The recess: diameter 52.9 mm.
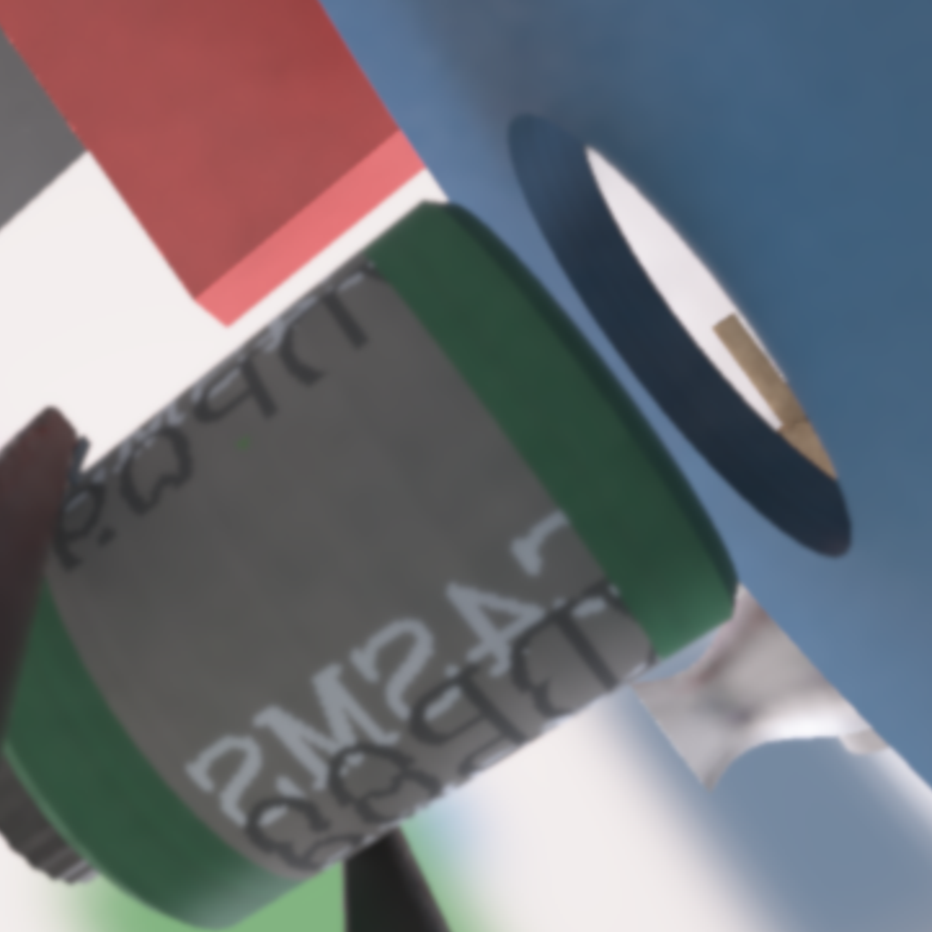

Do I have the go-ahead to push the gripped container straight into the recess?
Yes. It's lined up and straight, so slide it straight in.
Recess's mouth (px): [665, 341]
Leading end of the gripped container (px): [587, 397]
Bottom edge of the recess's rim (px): [828, 557]
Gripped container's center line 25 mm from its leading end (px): [382, 542]
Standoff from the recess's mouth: 9.0 mm
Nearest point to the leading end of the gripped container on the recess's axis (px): [586, 397]
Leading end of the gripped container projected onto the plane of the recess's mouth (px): [666, 341]
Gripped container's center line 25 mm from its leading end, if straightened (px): [383, 542]
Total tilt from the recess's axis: 0 degrees
